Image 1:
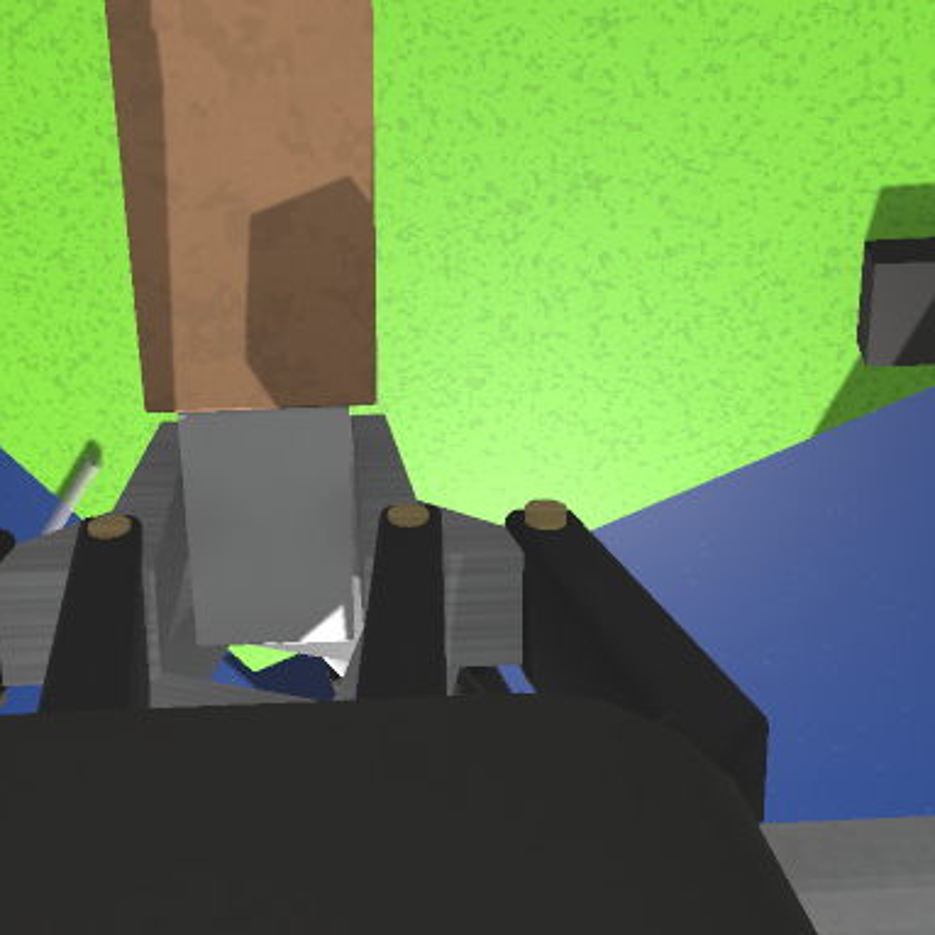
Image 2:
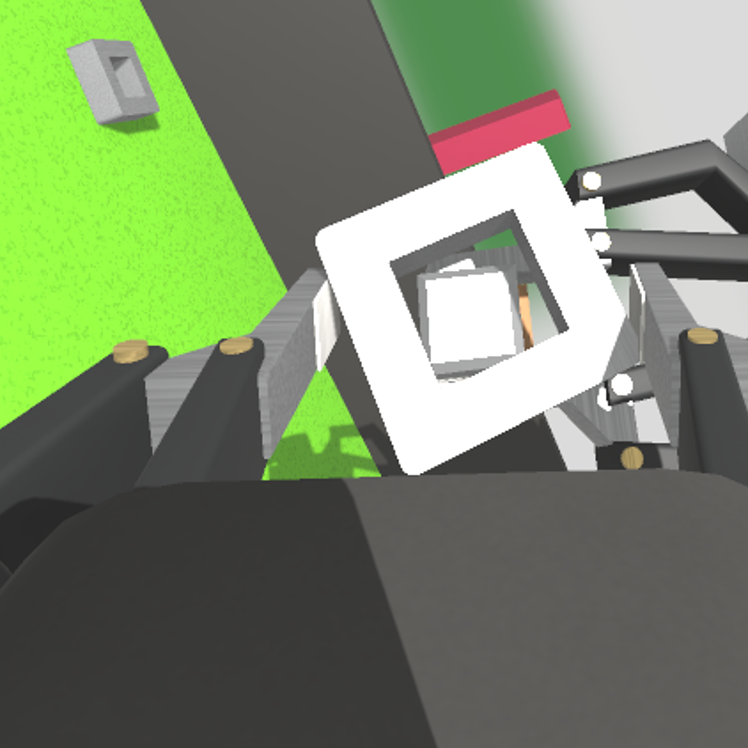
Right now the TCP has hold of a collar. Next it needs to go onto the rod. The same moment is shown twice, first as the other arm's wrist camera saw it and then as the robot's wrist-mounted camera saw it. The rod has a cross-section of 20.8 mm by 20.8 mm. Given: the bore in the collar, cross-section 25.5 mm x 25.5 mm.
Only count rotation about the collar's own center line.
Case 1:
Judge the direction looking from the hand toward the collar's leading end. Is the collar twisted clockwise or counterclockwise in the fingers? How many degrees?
Counterclockwise, 24 deg
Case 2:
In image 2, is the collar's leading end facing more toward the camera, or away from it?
Away
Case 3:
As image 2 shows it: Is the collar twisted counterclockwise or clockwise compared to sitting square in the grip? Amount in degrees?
Counterclockwise, 24 deg
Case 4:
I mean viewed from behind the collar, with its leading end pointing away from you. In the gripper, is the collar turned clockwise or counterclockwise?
Counterclockwise
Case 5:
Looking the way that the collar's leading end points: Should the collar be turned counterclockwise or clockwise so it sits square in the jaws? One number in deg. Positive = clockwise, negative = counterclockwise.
24
